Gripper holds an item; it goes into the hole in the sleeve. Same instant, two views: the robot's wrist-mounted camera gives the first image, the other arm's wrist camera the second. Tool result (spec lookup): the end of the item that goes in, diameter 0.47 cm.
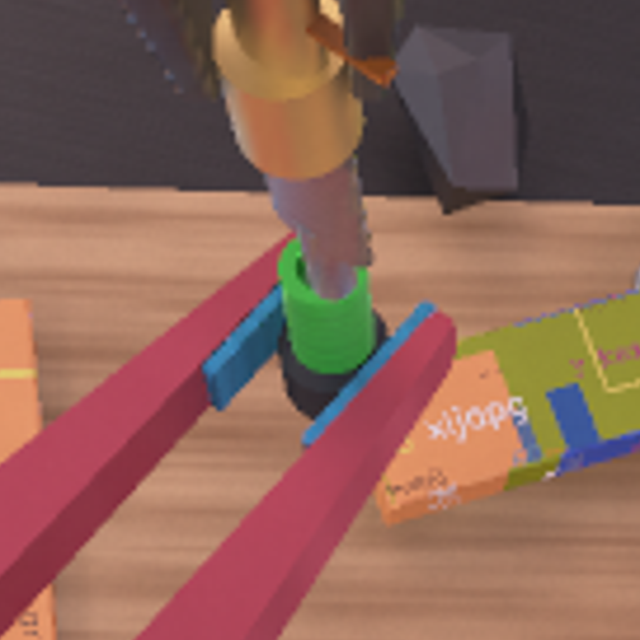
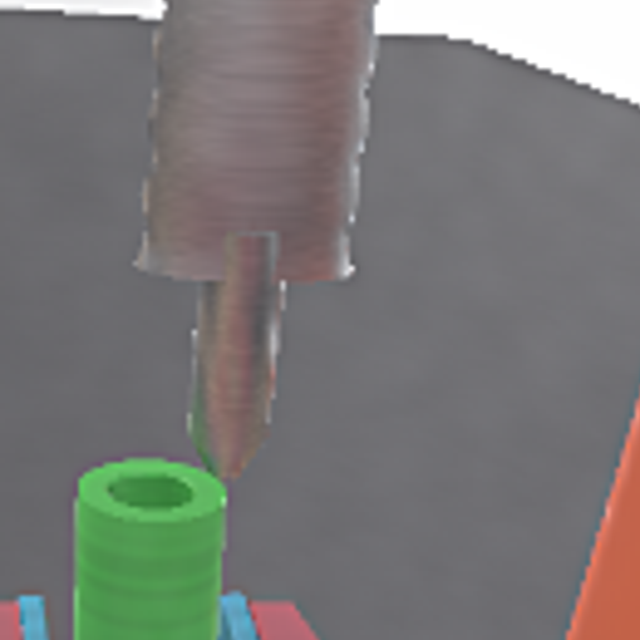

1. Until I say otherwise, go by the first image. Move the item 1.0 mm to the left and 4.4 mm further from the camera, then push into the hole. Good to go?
No. Tilt the item's back end 2 deg to the right and 4 deg further from the camera, pivoting on its leading end. Then make that move, and push it straight in.
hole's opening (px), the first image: (322, 266)
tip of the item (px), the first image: (336, 291)
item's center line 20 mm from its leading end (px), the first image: (314, 191)
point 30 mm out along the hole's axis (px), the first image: (297, 85)
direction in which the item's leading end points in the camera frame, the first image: [0.04, 0.31, 0.95]
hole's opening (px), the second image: (151, 490)
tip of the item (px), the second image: (223, 472)
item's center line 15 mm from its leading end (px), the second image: (246, 234)
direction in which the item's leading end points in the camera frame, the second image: [-0.03, 0.91, 0.42]
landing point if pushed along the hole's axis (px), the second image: (221, 506)
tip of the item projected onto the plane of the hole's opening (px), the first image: (337, 303)
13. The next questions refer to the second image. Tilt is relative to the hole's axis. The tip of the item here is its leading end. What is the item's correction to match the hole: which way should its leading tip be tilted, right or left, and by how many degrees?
Right, 2 degrees
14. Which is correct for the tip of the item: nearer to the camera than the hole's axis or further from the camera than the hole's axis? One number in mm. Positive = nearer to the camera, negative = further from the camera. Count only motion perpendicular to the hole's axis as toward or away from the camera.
1.8
